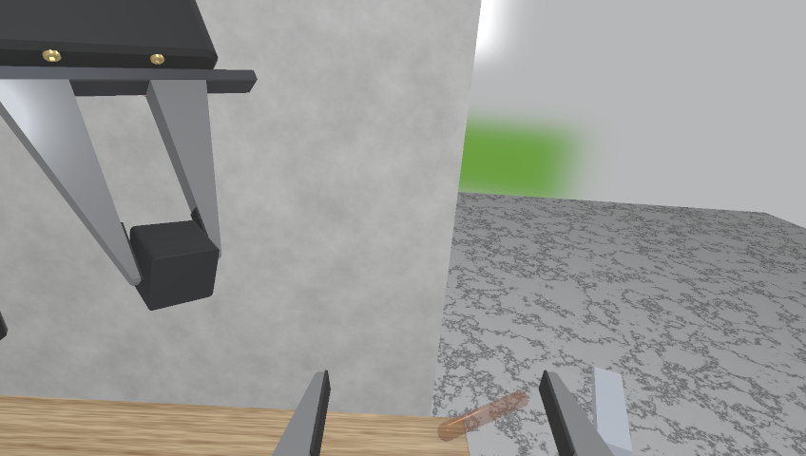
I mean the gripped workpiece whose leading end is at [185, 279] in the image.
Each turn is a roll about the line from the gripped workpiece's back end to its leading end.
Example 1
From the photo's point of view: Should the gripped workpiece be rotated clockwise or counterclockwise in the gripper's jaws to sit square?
counterclockwise
